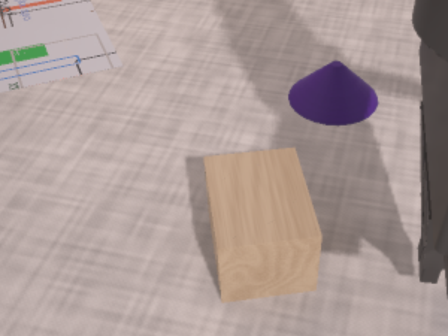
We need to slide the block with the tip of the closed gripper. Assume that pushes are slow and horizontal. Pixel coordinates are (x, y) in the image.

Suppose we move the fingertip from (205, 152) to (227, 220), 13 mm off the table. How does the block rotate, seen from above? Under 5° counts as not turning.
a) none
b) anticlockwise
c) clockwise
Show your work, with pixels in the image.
In the image, it goes mostly down.
The center of mass is at (259, 222). Projected to the push's height, it's at (259, 229).
The push's line passes left of the center of mass.
Pushing down, left of the center of mass, turns it counterclockwise.
Answer: b
